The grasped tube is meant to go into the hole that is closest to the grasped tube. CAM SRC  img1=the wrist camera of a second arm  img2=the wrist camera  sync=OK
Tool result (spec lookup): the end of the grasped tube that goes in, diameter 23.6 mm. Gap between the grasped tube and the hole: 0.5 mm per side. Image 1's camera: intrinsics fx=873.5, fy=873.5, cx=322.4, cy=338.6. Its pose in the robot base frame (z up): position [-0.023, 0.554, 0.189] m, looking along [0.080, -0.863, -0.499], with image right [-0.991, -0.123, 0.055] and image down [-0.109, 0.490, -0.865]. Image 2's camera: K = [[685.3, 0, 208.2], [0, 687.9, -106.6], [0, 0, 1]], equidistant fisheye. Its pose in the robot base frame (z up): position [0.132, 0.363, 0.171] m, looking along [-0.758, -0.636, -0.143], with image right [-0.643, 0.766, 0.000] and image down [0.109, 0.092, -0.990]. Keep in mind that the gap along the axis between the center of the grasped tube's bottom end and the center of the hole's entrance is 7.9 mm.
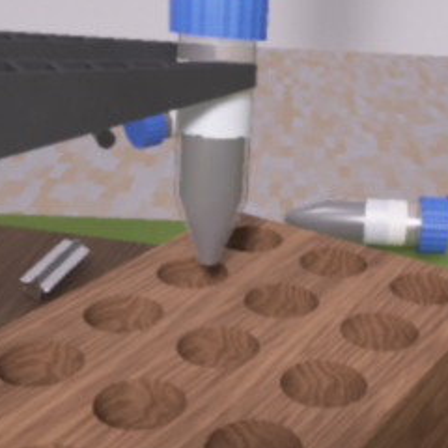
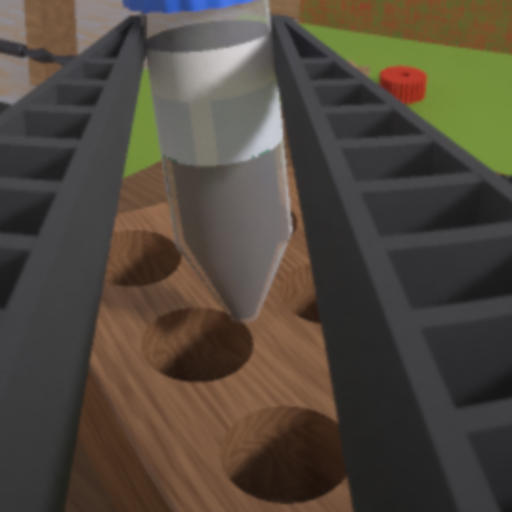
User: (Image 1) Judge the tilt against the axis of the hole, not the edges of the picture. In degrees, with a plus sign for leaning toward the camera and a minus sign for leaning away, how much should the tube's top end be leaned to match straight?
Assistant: +9°
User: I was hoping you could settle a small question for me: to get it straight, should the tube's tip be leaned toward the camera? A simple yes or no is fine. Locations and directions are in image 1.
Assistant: No
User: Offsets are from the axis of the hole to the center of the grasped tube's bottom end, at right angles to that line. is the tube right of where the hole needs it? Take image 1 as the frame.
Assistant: yes
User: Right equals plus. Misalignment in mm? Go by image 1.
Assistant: 5 mm
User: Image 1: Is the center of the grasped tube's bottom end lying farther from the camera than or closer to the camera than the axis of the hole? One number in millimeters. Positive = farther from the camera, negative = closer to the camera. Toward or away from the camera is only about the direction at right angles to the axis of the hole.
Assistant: -9
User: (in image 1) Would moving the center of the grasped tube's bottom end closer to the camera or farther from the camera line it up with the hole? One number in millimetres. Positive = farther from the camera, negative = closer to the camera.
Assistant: +9
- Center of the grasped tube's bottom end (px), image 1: x=207, y=262
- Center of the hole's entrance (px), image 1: x=192, y=272
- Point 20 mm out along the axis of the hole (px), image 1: x=191, y=218
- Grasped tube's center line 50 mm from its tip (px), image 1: x=214, y=107
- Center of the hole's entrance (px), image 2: x=197, y=343
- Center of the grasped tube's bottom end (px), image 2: x=244, y=315
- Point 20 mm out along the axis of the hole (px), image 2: x=196, y=277
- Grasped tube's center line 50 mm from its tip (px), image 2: x=216, y=103
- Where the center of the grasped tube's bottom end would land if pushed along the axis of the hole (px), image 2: x=243, y=340
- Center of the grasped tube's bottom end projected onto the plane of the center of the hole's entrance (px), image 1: x=207, y=283
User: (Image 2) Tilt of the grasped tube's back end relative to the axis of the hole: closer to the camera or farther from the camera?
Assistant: Farther
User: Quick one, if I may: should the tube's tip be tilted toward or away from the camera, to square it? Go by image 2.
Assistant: Away
